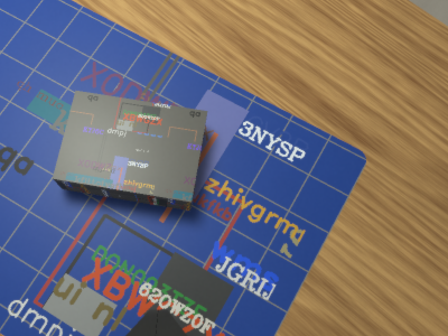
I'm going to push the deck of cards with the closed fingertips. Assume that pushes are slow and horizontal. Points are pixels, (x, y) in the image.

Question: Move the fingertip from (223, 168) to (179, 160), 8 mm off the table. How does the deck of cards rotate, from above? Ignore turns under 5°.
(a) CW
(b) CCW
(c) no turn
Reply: c
